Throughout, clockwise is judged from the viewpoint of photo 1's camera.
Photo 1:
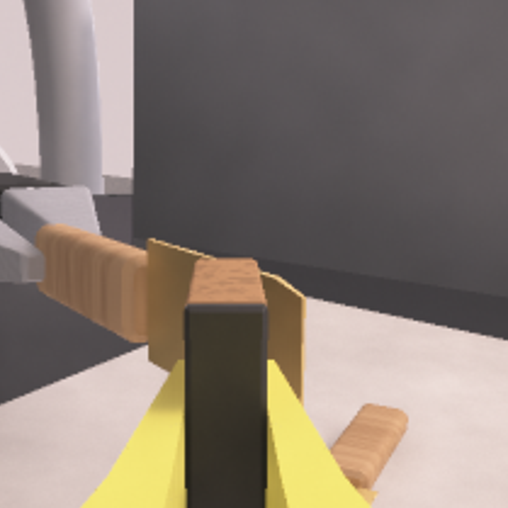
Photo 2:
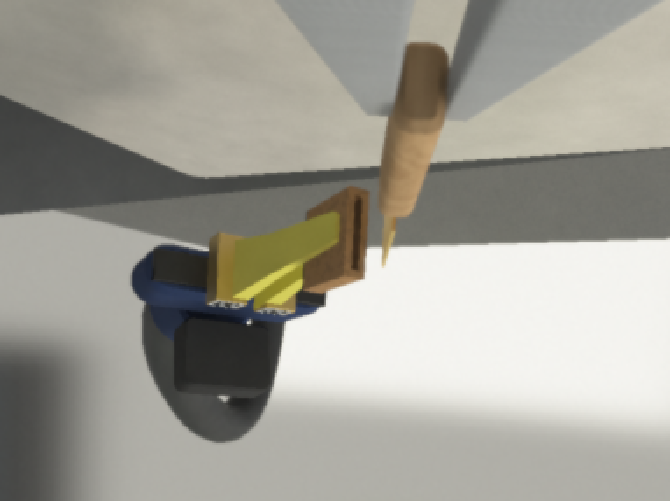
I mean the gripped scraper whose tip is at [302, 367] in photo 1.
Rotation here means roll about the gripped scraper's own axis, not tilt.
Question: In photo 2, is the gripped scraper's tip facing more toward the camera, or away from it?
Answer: Away
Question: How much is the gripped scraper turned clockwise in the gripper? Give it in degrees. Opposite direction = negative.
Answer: 0
